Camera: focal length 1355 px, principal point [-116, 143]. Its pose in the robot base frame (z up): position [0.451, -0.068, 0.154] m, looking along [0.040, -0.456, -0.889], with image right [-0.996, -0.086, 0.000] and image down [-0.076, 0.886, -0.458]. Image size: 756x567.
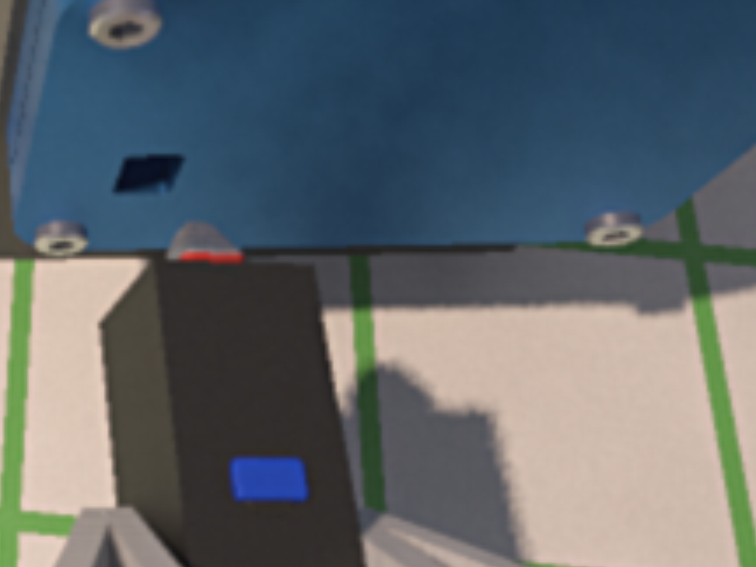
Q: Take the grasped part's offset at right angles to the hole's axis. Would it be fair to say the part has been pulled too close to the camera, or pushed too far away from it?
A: pulled
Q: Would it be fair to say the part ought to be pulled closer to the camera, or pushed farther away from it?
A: pushed
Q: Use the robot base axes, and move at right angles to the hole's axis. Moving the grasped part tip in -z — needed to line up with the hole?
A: yes
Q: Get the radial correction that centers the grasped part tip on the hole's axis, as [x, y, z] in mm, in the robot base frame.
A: [1.3, 0.1, -9.9]
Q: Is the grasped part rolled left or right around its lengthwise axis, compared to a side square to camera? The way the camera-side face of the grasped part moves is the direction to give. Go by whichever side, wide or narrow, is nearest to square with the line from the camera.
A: right
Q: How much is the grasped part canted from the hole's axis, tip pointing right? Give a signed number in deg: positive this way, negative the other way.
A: 0
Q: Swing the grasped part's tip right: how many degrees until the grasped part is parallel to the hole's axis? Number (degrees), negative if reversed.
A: 0
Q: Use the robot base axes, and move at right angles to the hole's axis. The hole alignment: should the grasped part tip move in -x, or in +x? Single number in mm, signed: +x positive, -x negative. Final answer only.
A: 1.3
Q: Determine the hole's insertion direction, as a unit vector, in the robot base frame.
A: [0.10, -0.99, 0.00]
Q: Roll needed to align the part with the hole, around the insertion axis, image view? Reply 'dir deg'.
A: ccw 8
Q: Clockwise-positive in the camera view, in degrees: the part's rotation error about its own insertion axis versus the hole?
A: 8°
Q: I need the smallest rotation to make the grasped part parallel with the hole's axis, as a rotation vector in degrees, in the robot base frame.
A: [0, 0, 0]
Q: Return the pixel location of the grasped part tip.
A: [192, 230]
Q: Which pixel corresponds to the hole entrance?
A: [148, 175]
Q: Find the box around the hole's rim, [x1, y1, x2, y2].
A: [110, 154, 187, 195]
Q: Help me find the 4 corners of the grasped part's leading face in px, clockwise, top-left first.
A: [186, 222], [212, 223], [198, 239], [173, 238]
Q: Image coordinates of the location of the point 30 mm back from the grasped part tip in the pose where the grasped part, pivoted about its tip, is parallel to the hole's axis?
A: [236, 563]
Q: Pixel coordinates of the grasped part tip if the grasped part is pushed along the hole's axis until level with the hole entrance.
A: [179, 130]
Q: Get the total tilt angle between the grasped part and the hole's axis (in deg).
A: 0 degrees
